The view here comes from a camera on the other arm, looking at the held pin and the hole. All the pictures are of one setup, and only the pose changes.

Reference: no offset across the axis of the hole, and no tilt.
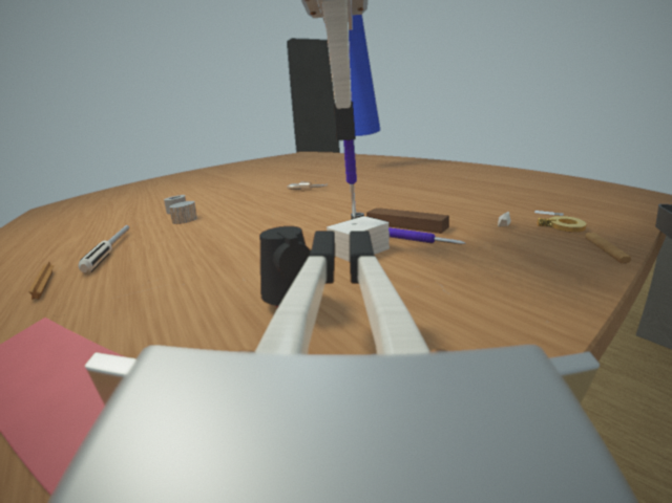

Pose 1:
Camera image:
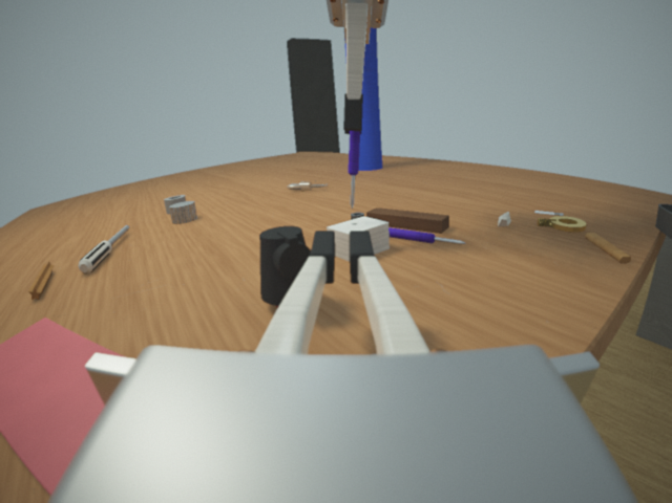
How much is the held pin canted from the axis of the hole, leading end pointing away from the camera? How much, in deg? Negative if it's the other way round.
-10.1

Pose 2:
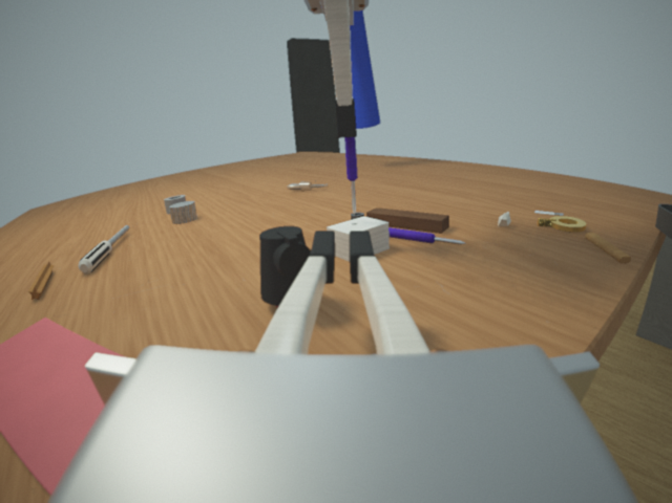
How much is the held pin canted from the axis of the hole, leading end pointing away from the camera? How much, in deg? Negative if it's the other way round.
0.0

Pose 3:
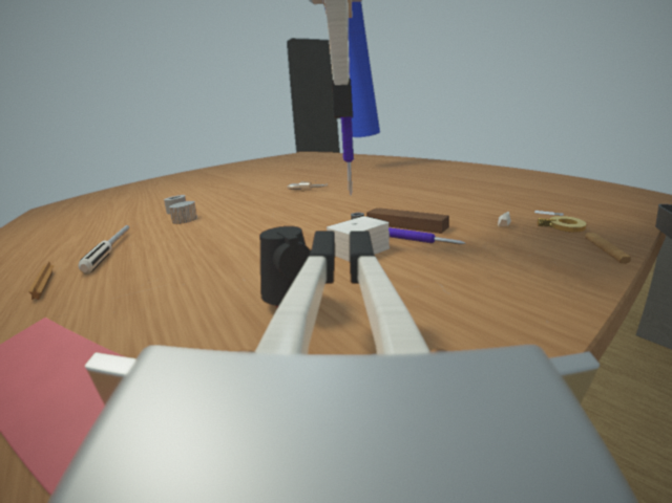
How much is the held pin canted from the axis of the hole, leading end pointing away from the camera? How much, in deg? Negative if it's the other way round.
-2.4

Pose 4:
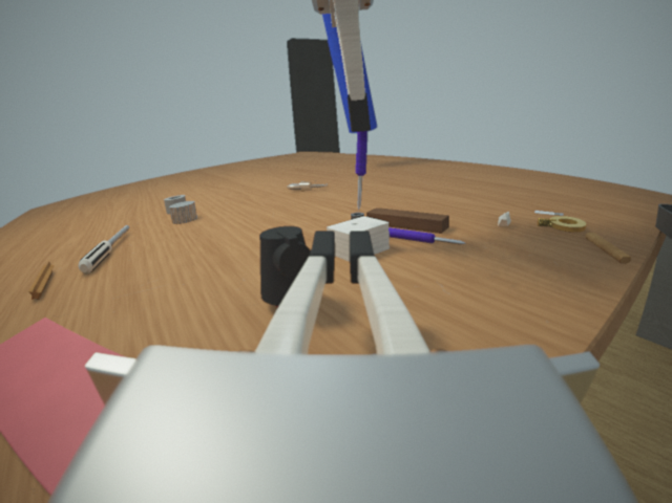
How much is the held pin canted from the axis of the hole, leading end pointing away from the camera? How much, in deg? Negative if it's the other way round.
-8.9

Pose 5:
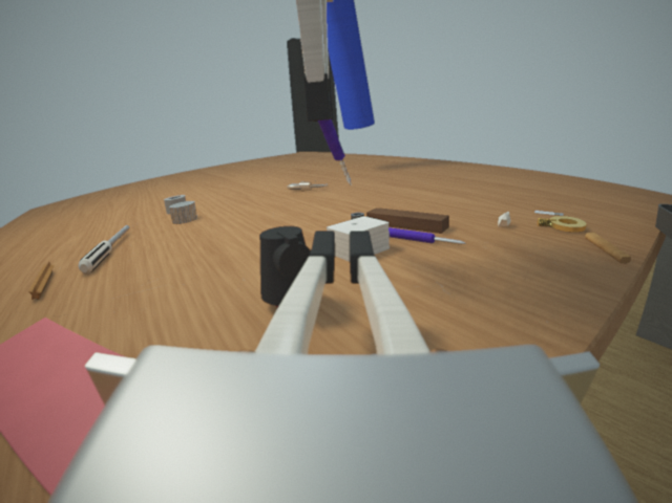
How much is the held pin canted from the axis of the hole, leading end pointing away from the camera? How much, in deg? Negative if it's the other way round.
32.5

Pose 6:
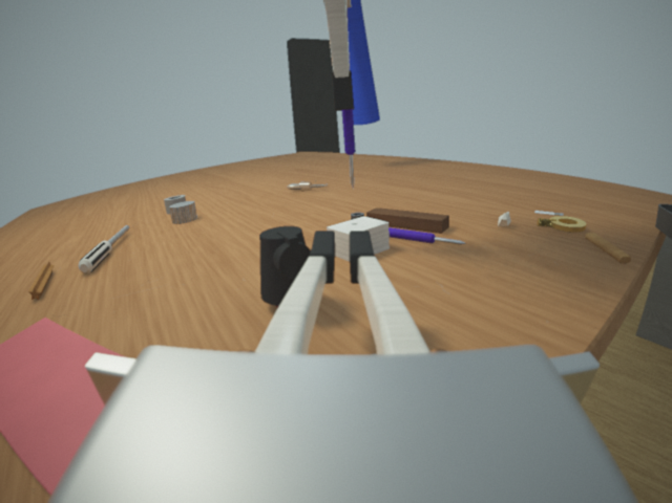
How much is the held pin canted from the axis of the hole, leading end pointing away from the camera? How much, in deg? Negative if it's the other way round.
0.0

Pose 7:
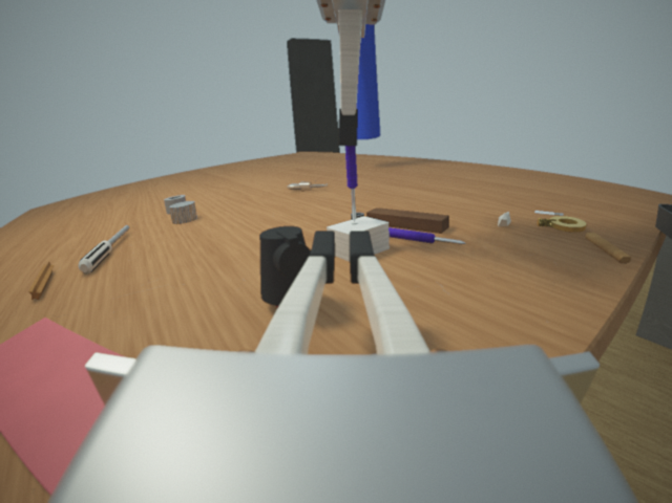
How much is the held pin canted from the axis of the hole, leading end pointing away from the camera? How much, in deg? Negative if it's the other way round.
-5.6
